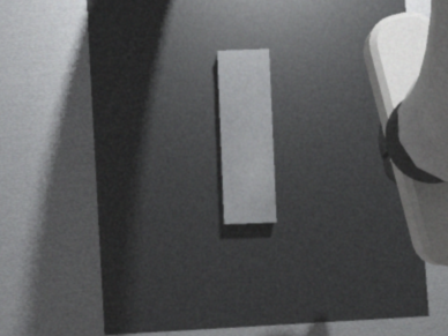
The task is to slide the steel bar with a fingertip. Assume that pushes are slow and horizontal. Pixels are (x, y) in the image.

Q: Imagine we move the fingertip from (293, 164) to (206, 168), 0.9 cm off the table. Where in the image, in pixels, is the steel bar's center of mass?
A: (245, 137)

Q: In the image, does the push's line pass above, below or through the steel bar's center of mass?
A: Below it

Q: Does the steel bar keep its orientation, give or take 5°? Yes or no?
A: No
